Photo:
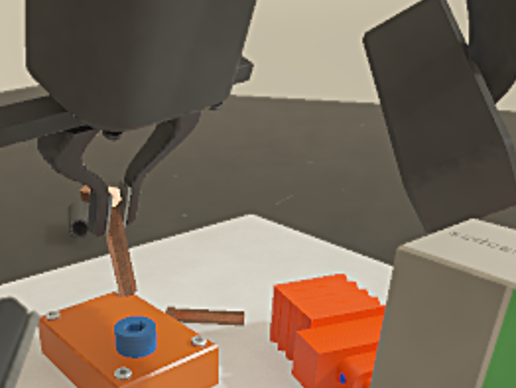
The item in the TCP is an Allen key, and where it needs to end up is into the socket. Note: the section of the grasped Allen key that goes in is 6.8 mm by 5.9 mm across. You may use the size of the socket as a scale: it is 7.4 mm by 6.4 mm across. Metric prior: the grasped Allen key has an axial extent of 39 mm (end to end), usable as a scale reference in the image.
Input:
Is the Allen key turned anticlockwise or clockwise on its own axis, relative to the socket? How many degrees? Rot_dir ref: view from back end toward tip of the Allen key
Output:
Can't tell exactly from this view: probably between 5° clockwise and 44° anticlockwise. I'd look again from closer, or from another side.

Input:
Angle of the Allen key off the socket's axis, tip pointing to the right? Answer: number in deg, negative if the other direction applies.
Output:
+8

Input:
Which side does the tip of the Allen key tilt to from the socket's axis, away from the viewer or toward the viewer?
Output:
Toward
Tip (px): (128,293)
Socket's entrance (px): (135,326)
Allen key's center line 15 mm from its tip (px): (119,254)
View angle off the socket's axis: 60°
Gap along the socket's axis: 15 mm
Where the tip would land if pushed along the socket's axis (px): (131,329)
